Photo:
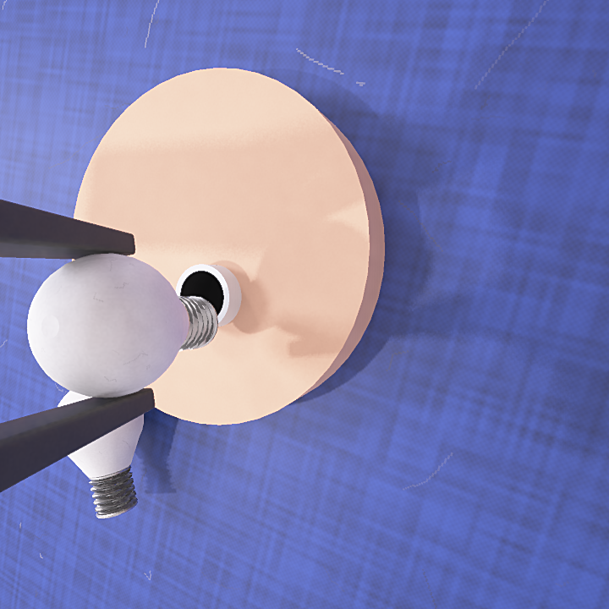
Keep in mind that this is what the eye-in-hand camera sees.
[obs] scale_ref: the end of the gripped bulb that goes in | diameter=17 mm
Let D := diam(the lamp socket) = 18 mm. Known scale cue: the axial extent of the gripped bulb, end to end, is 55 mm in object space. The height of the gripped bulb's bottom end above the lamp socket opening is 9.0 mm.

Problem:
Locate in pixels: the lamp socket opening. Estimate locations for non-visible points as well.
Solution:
[201, 296]
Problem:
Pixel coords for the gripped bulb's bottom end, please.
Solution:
[196, 322]
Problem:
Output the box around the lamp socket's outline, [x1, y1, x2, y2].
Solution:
[180, 270, 223, 322]
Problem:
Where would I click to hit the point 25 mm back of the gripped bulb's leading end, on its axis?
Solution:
[145, 324]
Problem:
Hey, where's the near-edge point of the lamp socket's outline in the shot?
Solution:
[223, 294]
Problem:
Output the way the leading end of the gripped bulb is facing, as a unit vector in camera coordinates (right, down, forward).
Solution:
[0.34, 0.02, 0.94]
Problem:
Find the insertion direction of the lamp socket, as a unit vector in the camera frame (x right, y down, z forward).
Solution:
[0.39, -0.05, 0.92]
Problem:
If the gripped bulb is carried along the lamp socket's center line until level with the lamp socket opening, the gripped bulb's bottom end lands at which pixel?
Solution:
[212, 320]
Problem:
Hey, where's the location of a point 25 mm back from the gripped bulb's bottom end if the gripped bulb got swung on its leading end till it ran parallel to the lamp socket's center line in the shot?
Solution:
[140, 331]
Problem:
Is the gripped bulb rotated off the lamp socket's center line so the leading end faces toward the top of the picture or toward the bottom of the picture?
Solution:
Down
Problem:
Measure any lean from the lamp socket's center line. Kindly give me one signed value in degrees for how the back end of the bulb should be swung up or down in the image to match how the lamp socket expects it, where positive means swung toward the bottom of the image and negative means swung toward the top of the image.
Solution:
+4°
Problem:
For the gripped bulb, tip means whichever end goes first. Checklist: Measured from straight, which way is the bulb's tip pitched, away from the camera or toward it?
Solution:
The tip is pitched 4° away from the camera.
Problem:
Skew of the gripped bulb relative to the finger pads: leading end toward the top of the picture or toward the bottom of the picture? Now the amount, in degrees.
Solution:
4 degrees down
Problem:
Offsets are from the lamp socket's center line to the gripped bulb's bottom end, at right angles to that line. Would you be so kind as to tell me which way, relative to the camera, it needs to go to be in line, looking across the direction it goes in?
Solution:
Away from the camera
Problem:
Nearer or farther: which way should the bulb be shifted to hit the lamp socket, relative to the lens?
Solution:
Farther
